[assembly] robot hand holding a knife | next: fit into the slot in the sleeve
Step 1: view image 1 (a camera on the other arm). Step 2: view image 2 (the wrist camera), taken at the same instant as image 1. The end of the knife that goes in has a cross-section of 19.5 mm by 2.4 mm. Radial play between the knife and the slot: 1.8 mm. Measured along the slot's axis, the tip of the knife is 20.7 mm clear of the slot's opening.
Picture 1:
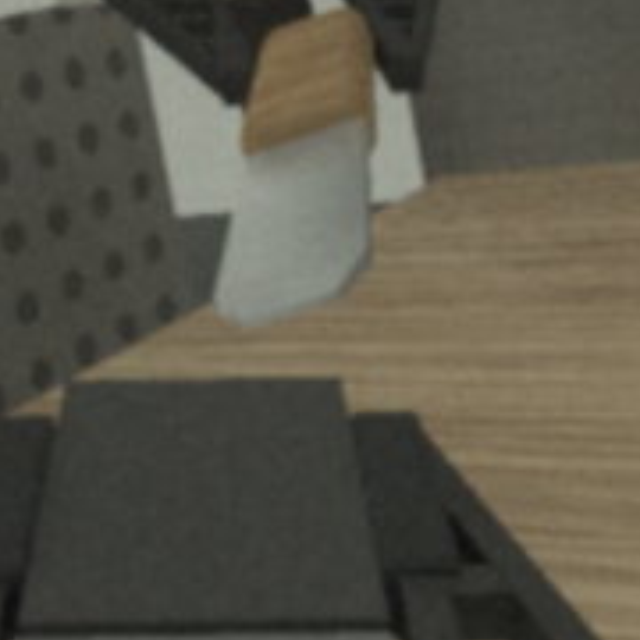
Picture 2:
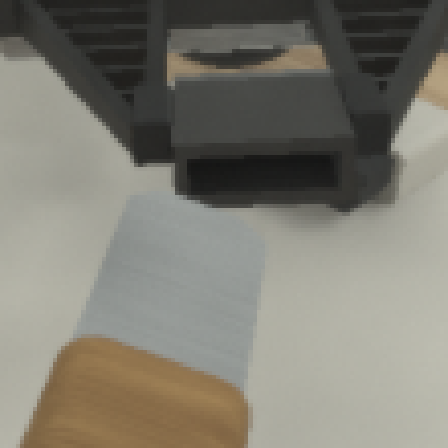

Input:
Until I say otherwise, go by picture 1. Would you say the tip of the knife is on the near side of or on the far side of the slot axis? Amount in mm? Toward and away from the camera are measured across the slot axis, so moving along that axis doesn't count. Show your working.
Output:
Picture 1: leading end at (289, 311), slot at (203, 424)
Picture 2: leading end at (200, 207), slot at (264, 173)
Let g be the gap along the axis, d the offset away from picture 1's camera, and s the offset to the right in picture 1
s ≈ 10.0 mm
In picture 1 it looks 12.5 mm out along the axis: 0.5 g - 0.86 d + 0.06 s = 12.5
In picture 2 it looks 3.1 mm out along the axis: 0.31 g + 0.93 d - 0.18 s = 3.1
Solving: g = 20.9 mm, d = -1.7 mm
Final answer: Near side, 1.7 mm
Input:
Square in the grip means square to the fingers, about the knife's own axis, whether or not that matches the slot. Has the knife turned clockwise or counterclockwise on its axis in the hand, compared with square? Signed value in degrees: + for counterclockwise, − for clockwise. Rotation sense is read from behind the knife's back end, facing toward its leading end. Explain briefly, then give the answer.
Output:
Across its leading end, its midline runs from (242, 326) to (336, 296)
Square in the fingers, that would run from (239, 312) to (340, 310)
So it's rolled about 18° clockwise
Final answer: -18
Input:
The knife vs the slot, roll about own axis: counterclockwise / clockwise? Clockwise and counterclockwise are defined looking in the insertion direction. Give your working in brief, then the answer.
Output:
Across its leading end, its midline runs from (242, 326) to (336, 296)
Matched to the slot, that would run from (239, 309) to (340, 313)
So it's rolled about 21° clockwise
Final answer: Clockwise
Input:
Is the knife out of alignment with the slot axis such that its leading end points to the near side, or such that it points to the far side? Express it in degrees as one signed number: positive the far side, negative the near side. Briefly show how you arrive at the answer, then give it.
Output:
Leading end at (289, 311)
50 mm back along its center line: (305, 164)
If it were straight, that would be at (269, 162)
The difference has a component of 3.3 px to the far side
At about 6.34 px/mm, that's 3.3 / 6.34 = 0.5 mm
Its back end leans asin(0.5 / 50) = 1° that way, so its leading end points to the near side
Final answer: -1
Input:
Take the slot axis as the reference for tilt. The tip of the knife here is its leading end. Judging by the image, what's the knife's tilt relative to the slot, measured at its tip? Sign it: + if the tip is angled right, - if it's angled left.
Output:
-6°
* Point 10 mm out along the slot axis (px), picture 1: (203, 376)
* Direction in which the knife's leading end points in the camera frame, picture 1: [-0.10, 0.27, -0.96]
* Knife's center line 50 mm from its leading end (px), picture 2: (158, 362)
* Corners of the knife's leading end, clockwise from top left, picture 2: (162, 189), (241, 217), (238, 225), (160, 197)
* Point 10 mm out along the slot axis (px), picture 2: (268, 195)
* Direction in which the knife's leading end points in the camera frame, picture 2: [0.14, -0.33, 0.93]
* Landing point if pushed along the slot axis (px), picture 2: (198, 162)
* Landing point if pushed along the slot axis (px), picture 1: (301, 402)
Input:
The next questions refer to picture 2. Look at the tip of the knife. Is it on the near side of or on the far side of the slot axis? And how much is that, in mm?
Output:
Near side, 3.0 mm
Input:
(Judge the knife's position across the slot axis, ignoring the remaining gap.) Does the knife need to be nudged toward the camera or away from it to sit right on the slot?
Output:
Away from it
